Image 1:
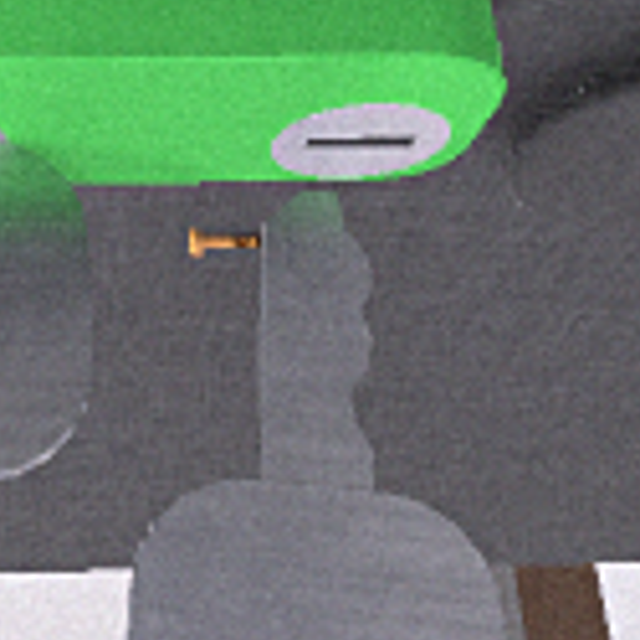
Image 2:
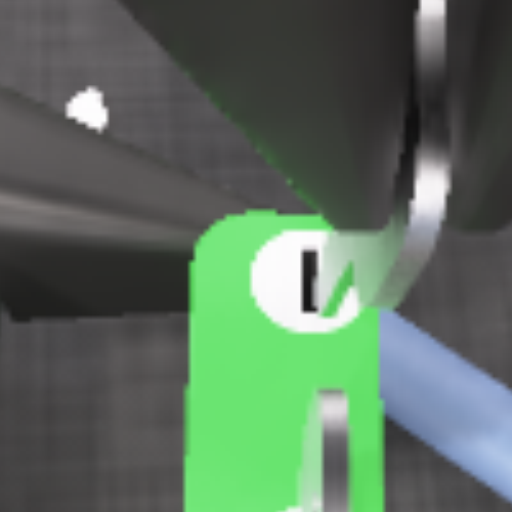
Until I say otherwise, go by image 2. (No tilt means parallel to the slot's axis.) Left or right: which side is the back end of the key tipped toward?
Right
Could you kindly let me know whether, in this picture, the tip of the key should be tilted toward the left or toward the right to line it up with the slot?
The tip should be tilted toward the right.
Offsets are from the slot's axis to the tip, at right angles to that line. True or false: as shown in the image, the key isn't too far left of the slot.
True
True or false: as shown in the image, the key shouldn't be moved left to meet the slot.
False
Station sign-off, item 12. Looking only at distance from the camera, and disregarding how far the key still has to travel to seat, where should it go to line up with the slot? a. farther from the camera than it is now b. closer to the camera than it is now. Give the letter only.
a
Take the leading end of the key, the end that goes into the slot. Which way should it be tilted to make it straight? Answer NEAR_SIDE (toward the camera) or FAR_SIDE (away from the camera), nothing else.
NEAR_SIDE
